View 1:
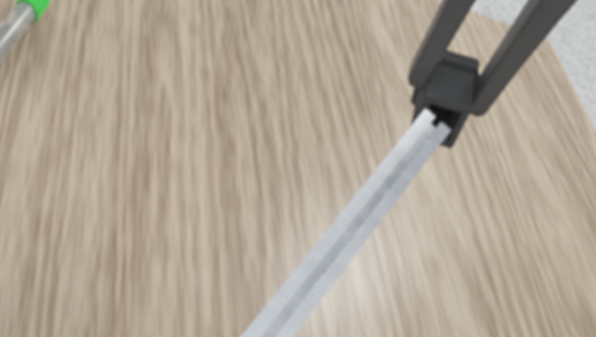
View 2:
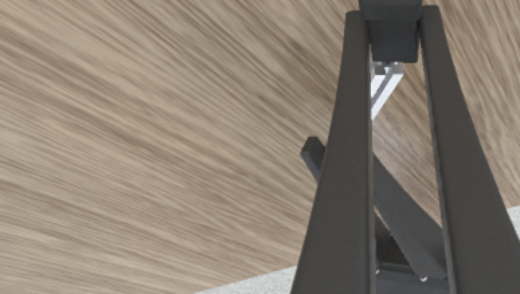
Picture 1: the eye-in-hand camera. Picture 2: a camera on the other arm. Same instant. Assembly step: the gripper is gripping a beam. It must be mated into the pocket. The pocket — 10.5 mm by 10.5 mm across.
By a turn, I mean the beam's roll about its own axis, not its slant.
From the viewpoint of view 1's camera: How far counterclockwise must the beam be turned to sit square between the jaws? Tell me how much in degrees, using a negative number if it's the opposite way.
20

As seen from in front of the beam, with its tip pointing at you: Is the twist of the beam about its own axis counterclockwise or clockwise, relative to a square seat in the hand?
counterclockwise

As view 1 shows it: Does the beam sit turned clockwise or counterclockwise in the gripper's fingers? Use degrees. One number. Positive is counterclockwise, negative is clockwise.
-20
